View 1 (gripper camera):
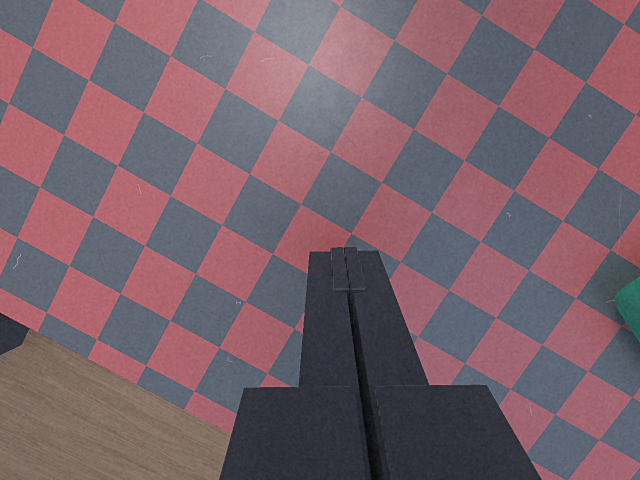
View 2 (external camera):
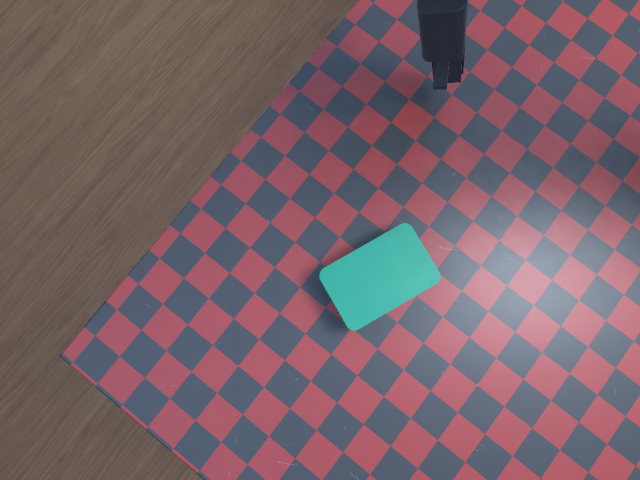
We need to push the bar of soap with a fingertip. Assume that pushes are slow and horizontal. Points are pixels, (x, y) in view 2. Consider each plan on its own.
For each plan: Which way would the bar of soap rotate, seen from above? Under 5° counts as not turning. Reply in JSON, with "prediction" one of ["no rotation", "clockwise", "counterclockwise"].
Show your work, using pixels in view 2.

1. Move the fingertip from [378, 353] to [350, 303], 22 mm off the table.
Center of mass: [377, 276]
Looking along the push, its line passes 34 mm left of the center of mass.
Pushing on the left turns it clockwise.
Answer: {"prediction": "clockwise"}

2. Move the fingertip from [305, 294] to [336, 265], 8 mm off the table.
Center of mass: [377, 276]
Looking along the push, its line passes 32 mm left of the center of mass.
Pushing on the left turns it clockwise.
Answer: {"prediction": "clockwise"}

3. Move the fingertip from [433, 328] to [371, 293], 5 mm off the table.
Center of mass: [377, 276]
Looking along the push, its line passes 15 mm left of the center of mass.
Pushing on the left turns it clockwise.
Answer: {"prediction": "clockwise"}
